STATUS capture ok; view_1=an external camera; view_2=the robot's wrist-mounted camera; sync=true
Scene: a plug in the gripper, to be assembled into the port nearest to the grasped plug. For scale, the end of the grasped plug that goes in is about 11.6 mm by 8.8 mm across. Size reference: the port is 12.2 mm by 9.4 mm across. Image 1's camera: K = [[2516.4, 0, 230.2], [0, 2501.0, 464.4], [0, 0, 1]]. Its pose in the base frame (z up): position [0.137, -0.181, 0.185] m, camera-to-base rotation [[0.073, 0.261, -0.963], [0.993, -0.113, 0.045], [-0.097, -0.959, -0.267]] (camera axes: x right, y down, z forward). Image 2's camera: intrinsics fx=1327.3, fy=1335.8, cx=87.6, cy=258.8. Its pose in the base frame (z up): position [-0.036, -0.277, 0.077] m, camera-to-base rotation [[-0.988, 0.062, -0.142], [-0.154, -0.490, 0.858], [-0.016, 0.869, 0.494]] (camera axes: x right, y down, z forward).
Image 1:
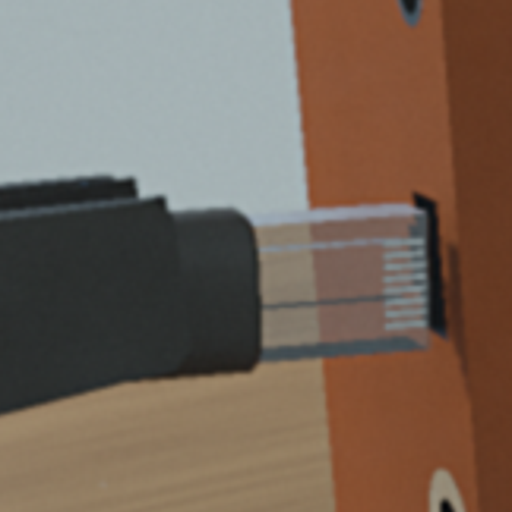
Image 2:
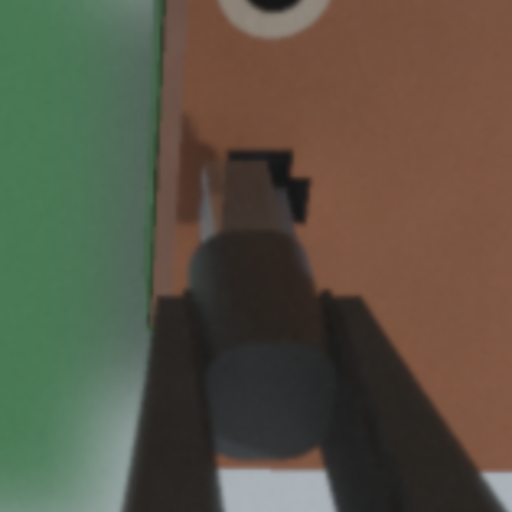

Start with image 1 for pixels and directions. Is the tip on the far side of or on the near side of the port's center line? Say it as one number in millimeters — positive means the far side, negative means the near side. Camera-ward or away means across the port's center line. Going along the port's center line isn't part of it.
-3

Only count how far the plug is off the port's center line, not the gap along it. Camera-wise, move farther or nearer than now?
Farther

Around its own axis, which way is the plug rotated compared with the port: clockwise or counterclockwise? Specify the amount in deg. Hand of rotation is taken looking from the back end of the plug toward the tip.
counterclockwise, 0.9°

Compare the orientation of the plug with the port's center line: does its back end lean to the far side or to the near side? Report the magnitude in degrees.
near side, 0.5°
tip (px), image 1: [418, 275]
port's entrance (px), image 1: [430, 265]
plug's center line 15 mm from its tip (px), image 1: [246, 288]
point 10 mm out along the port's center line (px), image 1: [318, 281]
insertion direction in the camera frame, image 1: [0.97, -0.15, 0.19]
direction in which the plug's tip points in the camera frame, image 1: [0.98, -0.09, 0.20]
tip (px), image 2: [231, 207]
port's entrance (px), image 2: [256, 200]
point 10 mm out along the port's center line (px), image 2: [266, 245]
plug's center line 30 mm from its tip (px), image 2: [263, 381]
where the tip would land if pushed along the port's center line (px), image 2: [229, 198]
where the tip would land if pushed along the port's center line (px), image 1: [440, 272]

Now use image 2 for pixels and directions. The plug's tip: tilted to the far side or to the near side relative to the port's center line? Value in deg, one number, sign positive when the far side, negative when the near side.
-3.5

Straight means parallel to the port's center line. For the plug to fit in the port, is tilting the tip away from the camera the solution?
Yes
